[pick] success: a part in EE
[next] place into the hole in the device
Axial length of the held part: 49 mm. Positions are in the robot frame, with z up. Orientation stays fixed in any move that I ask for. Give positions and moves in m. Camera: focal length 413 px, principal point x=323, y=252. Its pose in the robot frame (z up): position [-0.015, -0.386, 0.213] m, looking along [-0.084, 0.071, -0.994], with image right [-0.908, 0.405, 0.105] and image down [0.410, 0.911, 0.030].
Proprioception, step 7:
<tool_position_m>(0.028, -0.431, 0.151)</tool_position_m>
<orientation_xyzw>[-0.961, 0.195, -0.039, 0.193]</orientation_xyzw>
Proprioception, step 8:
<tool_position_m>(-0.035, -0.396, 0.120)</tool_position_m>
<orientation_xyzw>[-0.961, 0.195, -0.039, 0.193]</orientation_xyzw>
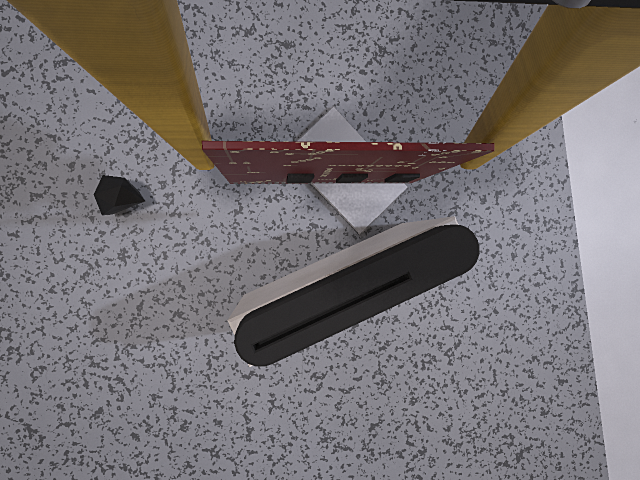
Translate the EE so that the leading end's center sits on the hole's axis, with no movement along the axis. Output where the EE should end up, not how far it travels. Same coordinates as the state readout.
(-0.022, -0.356, 0.120)
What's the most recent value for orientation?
[-0.961, 0.195, -0.039, 0.193]
